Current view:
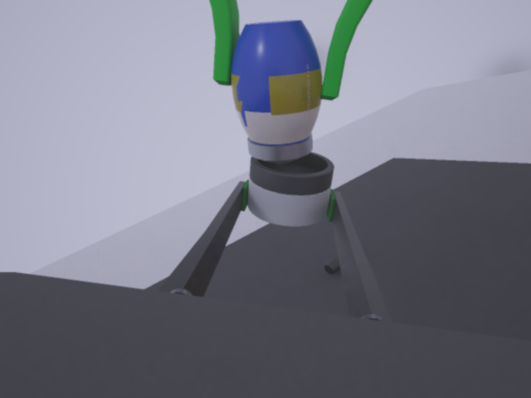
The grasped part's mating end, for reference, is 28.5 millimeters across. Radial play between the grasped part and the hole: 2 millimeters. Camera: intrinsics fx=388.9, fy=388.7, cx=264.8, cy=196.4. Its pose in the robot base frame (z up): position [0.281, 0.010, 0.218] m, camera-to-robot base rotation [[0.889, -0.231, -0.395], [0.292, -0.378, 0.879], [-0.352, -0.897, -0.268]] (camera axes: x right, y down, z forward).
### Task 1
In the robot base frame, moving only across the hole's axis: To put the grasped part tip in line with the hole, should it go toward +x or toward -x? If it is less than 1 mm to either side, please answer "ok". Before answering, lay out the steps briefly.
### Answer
Move to the right ≈ 5.2 mm, along [0.88, 0.21, -0.43]
Move away from the viewer ≈ 2.9 mm, along [-0.19, 0.98, 0.09]
x: 5.2 × 0.88 + 2.9 × -0.19 = 4.0 mm
Final answer: +x
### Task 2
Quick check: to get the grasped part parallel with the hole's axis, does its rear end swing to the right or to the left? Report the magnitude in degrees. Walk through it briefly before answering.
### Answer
Tip at x=281, y=159
50 mm back along its center line: x=274, y=39
If it were straight, that would be at x=292, y=39
The difference has a component of 18.2 px to the left
At about 2.53 px/mm, that's 18.2 / 2.53 = 7.2 mm
Its rear end leans asin(7.2 / 50) = 8° that way, so its tip points to the right
Final answer: 8 deg right
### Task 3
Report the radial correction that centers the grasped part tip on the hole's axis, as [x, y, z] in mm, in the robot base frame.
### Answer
[4.0, 3.9, -2.0]
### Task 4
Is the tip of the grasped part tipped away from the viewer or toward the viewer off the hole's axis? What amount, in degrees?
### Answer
2 deg away
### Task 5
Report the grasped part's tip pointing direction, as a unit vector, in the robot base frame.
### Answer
[-0.32, 0.06, -0.95]
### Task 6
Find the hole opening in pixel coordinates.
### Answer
x=292, y=160
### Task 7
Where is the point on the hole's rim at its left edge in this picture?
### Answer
x=257, y=157
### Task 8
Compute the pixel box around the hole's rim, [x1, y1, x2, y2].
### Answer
[257, 149, 327, 173]
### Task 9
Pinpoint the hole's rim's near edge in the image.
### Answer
x=291, y=173
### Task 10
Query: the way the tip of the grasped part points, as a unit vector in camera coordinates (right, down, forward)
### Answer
[0.07, 0.90, 0.43]
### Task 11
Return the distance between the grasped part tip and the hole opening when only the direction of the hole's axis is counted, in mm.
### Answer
1.2
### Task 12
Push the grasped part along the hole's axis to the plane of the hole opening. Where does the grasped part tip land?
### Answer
x=280, y=161
